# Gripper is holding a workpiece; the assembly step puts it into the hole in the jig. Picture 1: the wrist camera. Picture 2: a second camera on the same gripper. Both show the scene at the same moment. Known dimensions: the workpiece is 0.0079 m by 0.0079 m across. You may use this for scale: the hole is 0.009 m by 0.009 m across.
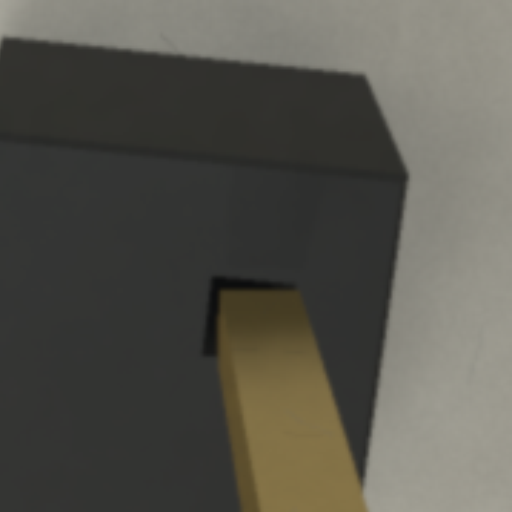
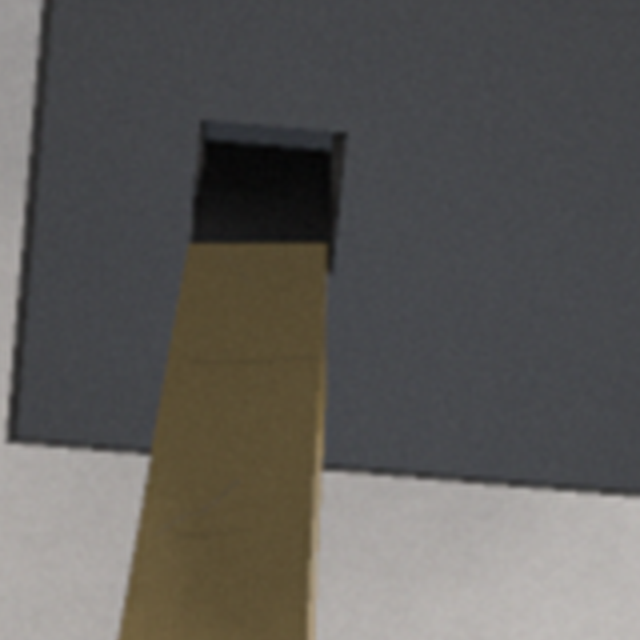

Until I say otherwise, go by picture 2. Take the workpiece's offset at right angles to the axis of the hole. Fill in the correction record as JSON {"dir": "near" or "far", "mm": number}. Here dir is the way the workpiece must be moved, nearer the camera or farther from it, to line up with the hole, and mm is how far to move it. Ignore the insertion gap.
{"dir": "near", "mm": 3.4}
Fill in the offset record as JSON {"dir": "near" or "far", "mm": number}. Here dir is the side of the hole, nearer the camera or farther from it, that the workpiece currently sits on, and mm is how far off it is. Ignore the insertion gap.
{"dir": "far", "mm": 3.4}
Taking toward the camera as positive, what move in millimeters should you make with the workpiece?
3.4 mm
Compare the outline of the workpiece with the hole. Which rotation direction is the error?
Counterclockwise
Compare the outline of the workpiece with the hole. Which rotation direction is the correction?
Clockwise
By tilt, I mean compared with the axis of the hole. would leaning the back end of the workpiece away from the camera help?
no
